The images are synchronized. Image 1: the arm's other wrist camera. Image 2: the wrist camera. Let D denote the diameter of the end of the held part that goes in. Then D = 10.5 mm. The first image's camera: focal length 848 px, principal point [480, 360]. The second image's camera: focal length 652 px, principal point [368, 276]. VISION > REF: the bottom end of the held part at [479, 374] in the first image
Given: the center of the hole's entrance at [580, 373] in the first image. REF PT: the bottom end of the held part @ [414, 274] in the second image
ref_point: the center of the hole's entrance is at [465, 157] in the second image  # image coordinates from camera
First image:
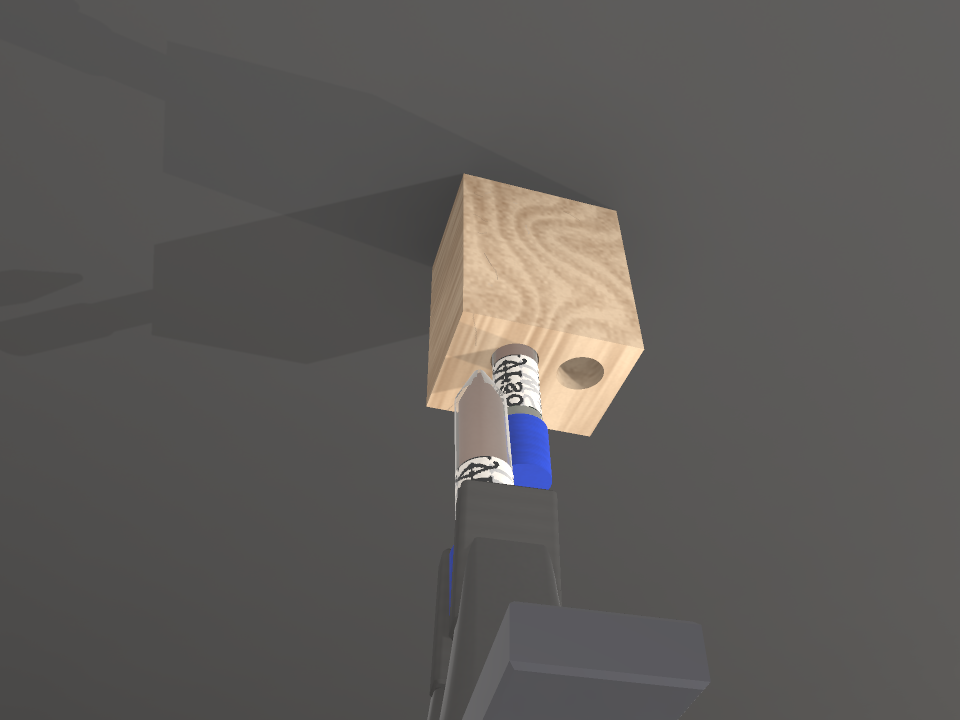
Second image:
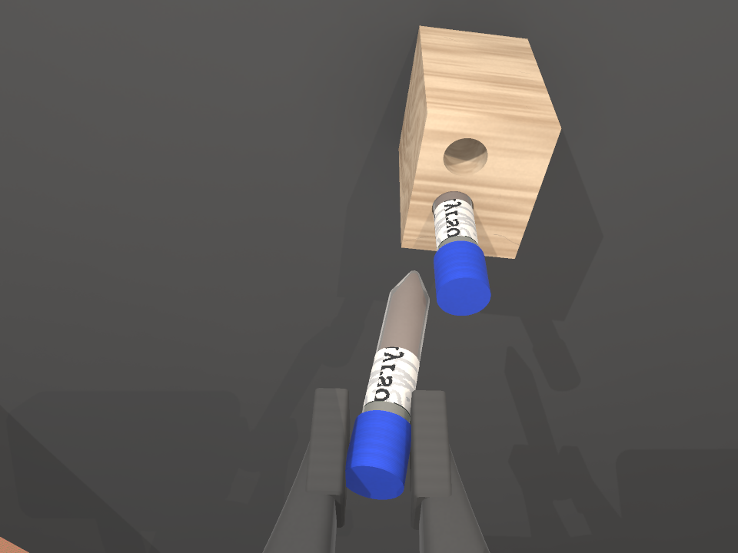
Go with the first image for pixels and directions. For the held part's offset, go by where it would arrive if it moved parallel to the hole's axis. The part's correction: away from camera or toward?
Away from the camera.
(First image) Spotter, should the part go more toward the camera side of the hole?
No
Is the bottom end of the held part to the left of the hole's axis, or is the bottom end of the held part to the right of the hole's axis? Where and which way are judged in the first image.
Left
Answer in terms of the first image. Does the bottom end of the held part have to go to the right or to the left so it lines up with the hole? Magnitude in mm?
22.2 mm right
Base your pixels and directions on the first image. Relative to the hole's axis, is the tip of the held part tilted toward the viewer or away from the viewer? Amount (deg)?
9° away
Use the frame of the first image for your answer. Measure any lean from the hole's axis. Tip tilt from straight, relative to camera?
9° away from the camera.
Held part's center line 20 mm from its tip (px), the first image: [482, 439]
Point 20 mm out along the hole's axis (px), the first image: [588, 440]
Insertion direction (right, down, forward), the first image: [-0.01, -0.72, 0.69]
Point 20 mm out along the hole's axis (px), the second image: [473, 204]
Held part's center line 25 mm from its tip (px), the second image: [400, 345]
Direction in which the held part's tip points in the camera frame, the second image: [0.18, -0.68, 0.71]
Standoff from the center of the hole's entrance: 15.4 mm
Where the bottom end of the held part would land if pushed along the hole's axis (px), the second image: [412, 237]
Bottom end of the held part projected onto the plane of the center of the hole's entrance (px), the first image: [478, 323]
